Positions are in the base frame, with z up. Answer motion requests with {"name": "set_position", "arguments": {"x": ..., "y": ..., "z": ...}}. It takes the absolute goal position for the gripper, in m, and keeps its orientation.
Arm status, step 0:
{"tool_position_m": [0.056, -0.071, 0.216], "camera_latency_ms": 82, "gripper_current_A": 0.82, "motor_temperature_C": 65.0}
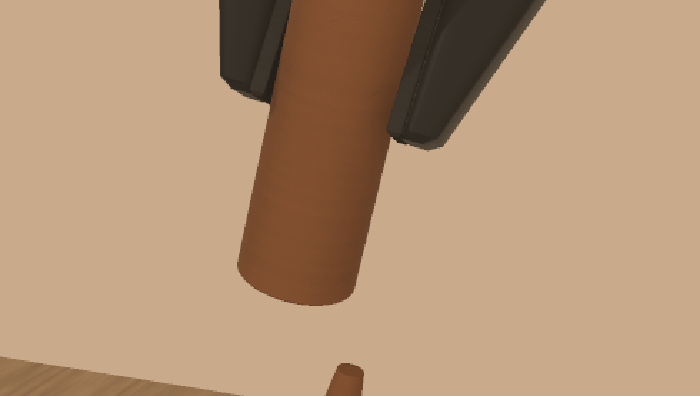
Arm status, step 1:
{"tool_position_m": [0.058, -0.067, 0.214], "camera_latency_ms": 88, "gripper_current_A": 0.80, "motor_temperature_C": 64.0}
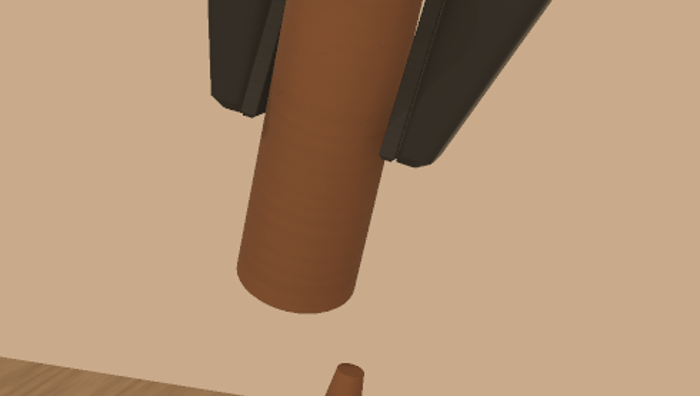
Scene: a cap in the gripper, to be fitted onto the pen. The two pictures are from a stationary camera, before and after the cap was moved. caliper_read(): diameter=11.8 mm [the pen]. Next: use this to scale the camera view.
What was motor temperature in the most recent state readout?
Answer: 64.0 C
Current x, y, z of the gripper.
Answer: [0.058, -0.067, 0.214]
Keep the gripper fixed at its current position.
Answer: {"name": "set_position", "arguments": {"x": 0.058, "y": -0.067, "z": 0.214}}
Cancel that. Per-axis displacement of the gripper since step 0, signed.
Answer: [0.002, 0.004, -0.002]
